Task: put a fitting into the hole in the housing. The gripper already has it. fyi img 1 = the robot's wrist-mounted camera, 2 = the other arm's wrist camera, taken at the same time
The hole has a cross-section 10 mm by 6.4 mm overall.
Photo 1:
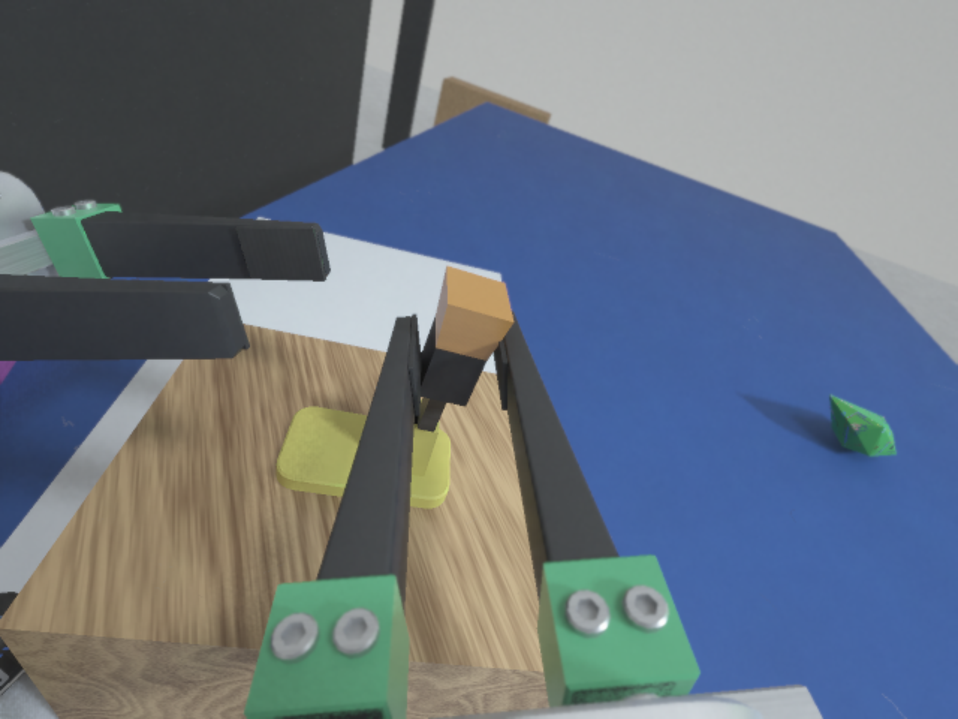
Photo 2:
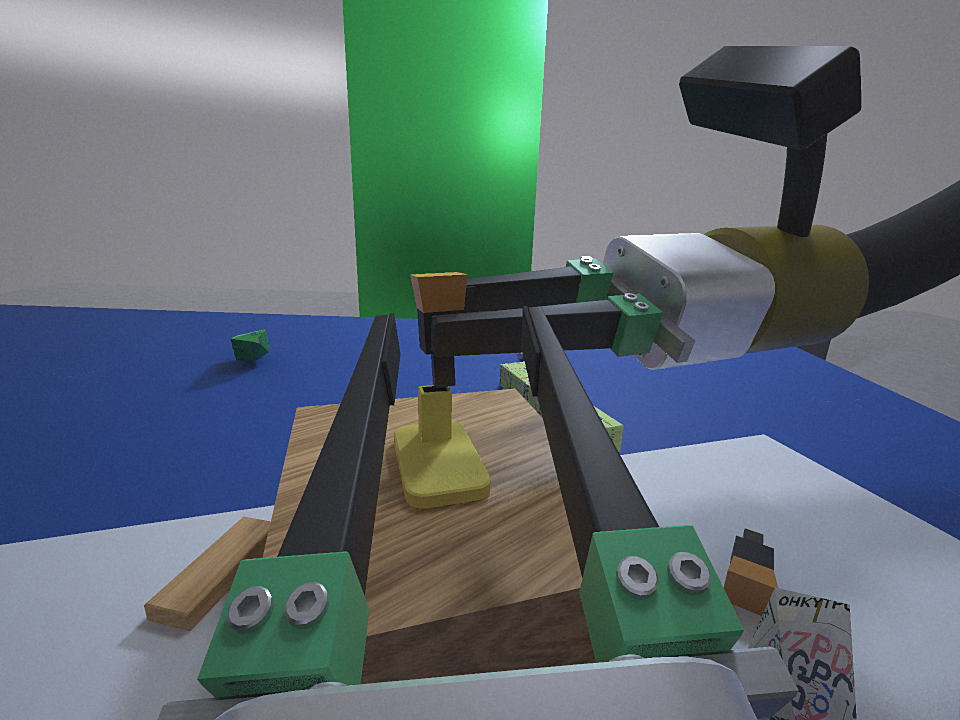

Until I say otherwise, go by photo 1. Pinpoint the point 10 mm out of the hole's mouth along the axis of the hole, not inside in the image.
(432, 391)

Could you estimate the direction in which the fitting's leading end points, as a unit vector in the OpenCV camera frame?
[-0.35, 0.76, 0.55]

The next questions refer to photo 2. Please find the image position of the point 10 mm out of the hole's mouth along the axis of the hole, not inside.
(434, 366)

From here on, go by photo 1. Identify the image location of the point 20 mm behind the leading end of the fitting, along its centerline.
(446, 371)

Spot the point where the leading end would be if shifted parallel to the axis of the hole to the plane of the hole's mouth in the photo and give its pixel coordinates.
(424, 423)

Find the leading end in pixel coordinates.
(425, 420)

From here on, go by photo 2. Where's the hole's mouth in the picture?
(434, 388)

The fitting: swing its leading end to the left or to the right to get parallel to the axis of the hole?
left

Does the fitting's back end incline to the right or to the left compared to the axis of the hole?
left

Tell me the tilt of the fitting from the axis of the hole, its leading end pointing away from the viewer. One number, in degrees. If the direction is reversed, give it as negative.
-4

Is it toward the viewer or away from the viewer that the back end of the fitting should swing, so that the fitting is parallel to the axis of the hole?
toward

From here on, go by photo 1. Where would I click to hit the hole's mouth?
(425, 413)

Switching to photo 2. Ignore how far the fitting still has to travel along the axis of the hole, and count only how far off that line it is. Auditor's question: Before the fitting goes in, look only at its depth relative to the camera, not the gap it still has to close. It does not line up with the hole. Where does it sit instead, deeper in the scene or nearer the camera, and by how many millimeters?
Deeper in the scene, 1.0 mm

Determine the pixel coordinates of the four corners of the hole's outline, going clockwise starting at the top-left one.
(421, 387), (444, 385), (447, 390), (424, 392)

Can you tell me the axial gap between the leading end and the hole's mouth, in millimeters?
1.2 mm

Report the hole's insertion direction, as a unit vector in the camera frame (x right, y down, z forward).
[-0.03, 0.95, 0.30]

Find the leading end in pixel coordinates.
(444, 385)

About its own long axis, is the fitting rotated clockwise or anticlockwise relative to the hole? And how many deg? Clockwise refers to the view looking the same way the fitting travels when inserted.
anticlockwise, 2°

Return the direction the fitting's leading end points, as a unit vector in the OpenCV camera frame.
[0.03, 0.97, 0.24]

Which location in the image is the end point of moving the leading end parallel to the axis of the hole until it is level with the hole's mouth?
(444, 387)

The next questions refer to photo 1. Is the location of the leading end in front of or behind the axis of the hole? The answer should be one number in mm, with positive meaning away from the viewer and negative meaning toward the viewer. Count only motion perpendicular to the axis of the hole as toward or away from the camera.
-4.1

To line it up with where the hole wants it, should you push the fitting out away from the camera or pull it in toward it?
Push out
